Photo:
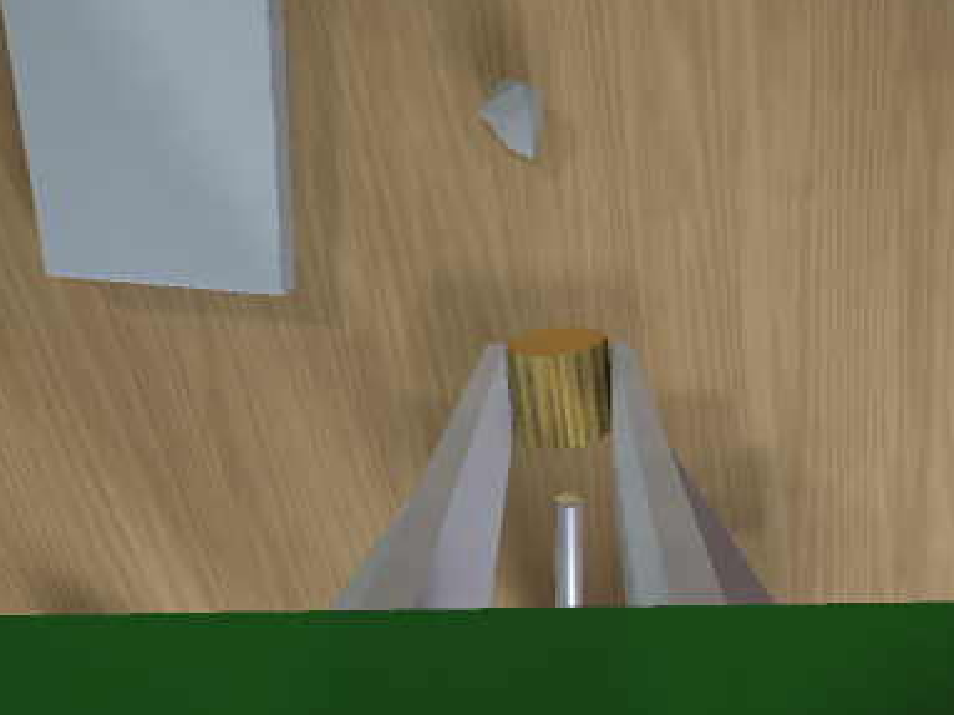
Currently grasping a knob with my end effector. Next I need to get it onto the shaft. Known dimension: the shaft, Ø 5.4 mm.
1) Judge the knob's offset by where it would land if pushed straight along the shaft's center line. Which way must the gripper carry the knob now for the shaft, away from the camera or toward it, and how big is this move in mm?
Toward the camera, 14 mm.
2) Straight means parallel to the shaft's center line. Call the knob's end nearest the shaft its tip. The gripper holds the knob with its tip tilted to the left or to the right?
The tip is tilted to the right.
